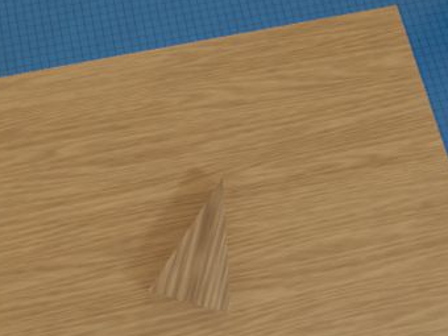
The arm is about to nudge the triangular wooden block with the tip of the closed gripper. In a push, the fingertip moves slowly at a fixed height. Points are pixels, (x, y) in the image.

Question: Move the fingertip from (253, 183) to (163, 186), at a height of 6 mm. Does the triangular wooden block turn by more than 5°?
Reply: Yes
